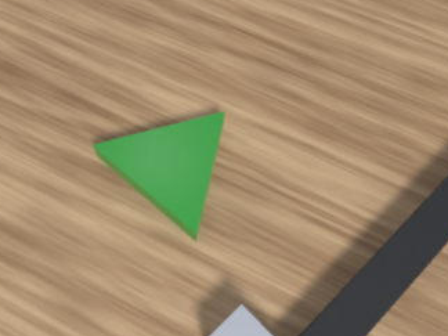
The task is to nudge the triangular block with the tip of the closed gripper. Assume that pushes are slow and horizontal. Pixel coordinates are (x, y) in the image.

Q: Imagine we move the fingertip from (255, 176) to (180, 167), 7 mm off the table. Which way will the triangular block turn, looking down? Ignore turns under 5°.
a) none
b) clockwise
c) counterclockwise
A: a
